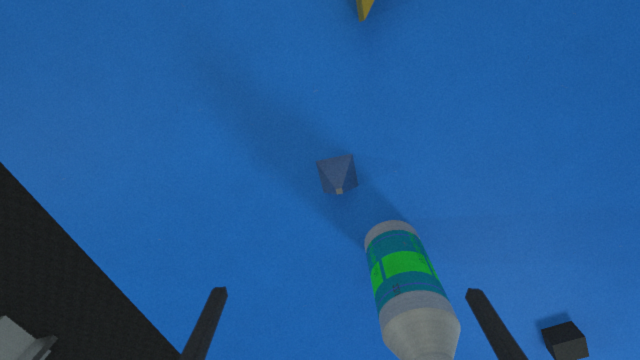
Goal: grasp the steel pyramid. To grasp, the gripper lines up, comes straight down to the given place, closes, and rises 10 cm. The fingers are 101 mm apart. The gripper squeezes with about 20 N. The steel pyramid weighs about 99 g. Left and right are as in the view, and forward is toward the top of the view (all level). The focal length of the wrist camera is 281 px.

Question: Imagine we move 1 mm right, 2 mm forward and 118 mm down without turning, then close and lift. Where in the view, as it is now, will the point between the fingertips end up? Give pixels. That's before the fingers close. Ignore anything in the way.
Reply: [337, 168]

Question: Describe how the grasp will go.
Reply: The fingers miss it, and close on air.

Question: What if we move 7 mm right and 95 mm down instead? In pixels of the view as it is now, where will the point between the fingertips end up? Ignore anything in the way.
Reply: [346, 184]

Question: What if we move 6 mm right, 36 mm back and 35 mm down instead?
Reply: [349, 286]
